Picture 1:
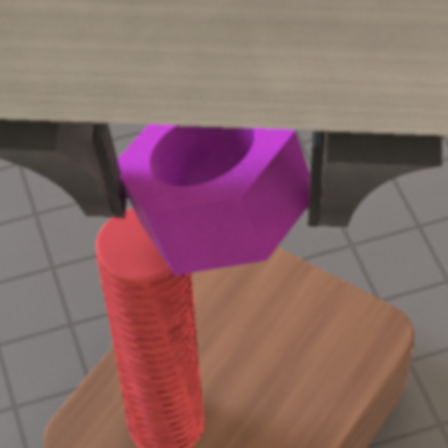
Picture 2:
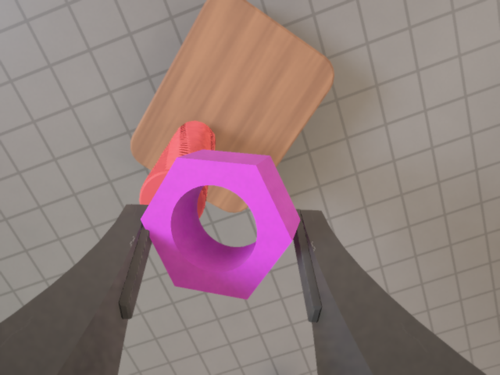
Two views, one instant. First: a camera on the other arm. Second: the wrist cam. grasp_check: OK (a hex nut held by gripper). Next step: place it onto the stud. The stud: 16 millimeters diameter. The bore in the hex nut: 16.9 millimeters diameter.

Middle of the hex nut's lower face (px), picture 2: (233, 210)
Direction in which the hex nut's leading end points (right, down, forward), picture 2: [0.25, -0.19, 0.95]
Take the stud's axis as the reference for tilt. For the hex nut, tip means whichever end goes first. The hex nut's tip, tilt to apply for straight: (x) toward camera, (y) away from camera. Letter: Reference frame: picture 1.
y
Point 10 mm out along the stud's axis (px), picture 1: (137, 202)
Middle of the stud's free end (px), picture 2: (172, 202)
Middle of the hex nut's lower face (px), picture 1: (228, 212)
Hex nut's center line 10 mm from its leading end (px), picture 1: (208, 165)
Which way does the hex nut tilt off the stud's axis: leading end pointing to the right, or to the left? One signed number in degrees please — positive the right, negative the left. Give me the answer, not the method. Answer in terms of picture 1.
+15
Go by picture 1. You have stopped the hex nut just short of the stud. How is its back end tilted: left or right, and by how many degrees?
Left, 15°
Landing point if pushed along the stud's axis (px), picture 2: (233, 198)
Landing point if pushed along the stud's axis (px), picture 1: (229, 238)
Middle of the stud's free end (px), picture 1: (142, 241)
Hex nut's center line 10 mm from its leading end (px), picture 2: (218, 223)
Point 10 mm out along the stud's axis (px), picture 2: (165, 220)
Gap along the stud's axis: 7 mm
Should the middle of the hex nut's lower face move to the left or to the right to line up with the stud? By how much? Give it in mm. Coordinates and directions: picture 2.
Left, 14 mm
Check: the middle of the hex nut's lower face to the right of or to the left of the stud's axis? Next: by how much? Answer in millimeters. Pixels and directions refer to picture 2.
Right, 14 mm
